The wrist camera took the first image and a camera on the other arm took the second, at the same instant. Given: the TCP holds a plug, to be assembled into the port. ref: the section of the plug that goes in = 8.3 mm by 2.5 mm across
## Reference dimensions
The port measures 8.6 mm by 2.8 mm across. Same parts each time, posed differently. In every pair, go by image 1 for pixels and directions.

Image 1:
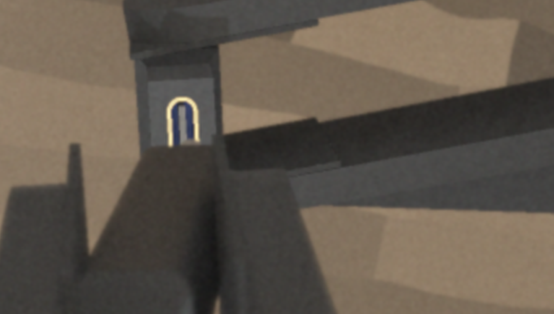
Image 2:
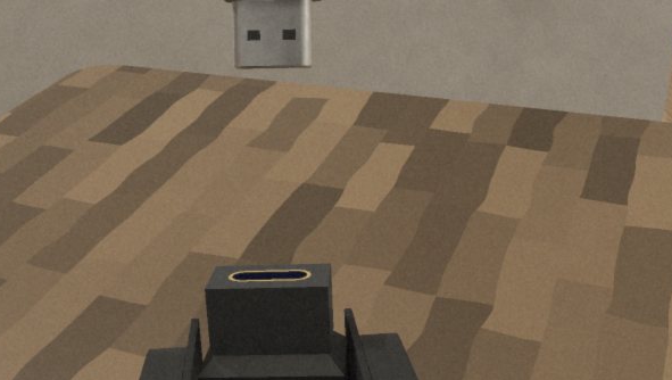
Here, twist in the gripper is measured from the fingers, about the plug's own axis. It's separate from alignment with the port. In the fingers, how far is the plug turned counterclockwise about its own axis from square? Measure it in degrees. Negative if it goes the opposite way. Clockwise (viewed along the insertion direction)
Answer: 0

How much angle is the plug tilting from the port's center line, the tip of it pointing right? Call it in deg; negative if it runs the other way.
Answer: 8

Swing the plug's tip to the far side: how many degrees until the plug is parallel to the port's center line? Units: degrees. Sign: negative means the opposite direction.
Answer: -2

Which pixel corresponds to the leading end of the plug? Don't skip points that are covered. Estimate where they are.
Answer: [192, 177]

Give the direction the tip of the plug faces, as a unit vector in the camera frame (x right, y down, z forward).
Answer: [0.07, -0.22, 0.97]

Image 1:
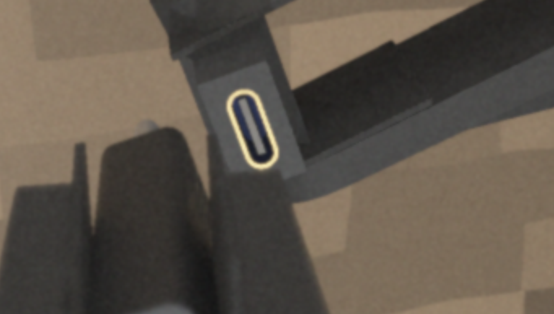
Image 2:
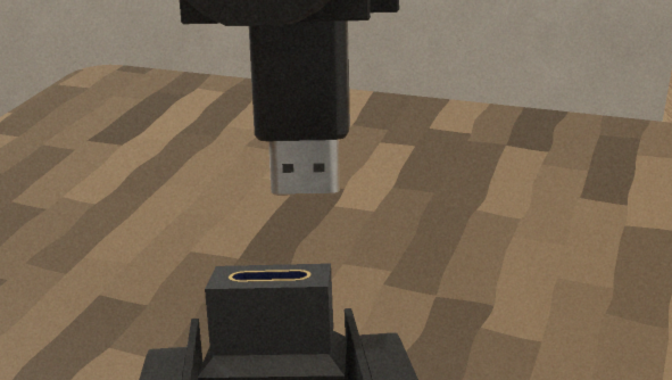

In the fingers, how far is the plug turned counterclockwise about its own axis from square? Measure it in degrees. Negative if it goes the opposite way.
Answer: 17

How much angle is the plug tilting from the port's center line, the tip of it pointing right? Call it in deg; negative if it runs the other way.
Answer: 2

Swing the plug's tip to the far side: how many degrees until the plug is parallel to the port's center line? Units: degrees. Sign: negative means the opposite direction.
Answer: 0

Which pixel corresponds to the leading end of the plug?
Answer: [156, 155]

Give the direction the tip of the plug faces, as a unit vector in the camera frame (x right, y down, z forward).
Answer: [-0.05, -0.34, 0.94]

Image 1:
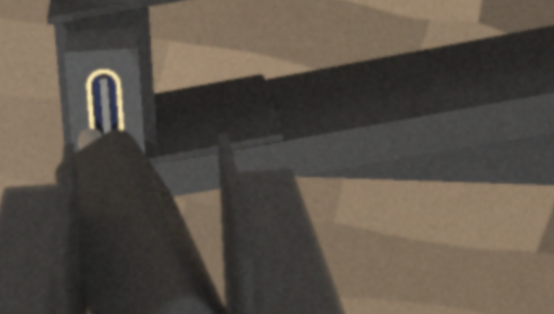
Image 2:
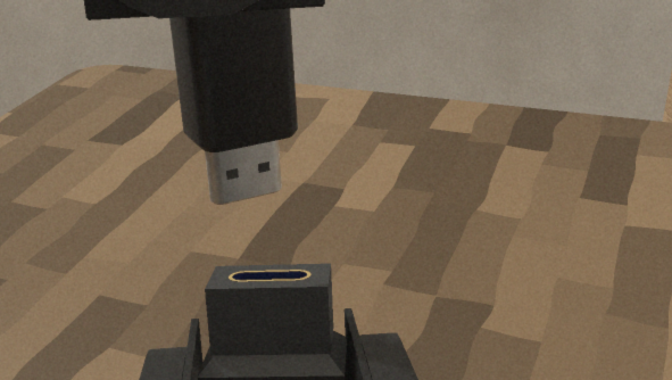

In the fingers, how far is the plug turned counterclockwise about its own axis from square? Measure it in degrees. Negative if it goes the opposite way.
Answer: 28

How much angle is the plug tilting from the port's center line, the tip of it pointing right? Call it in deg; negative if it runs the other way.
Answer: -8

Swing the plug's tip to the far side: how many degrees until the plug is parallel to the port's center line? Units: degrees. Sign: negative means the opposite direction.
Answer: -1

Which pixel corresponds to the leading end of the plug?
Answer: [105, 161]

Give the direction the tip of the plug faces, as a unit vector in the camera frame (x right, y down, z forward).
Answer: [-0.21, -0.32, 0.92]

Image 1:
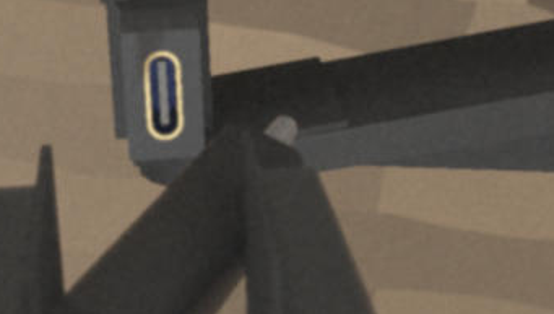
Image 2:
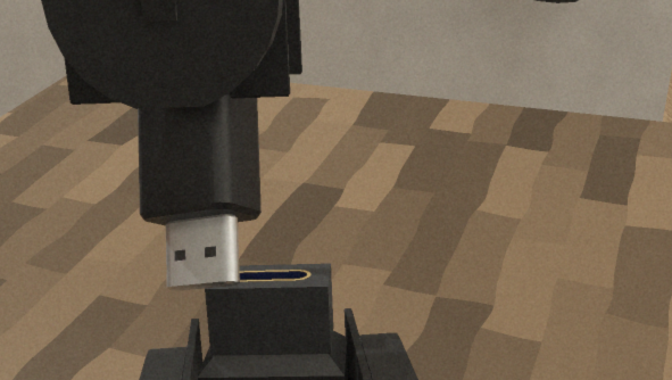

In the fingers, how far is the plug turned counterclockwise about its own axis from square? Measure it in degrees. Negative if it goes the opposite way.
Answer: -22

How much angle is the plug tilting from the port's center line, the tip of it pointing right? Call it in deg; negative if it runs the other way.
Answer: 26

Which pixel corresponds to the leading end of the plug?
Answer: [276, 150]

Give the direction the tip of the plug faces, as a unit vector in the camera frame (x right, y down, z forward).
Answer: [0.36, -0.36, 0.86]

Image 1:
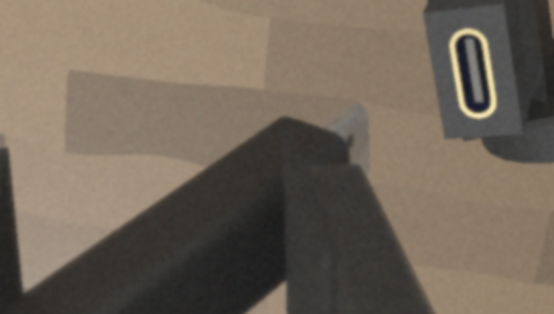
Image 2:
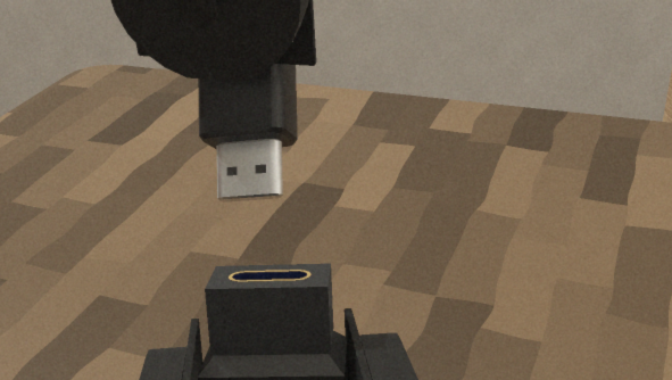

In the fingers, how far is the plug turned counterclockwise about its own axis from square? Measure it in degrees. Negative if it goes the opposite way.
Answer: 5

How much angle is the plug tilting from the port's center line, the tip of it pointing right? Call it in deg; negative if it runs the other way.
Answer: 21

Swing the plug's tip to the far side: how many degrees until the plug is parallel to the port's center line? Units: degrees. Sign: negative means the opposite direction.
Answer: 13

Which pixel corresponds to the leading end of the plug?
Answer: [360, 139]

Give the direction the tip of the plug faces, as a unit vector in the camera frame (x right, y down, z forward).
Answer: [0.65, -0.42, 0.64]
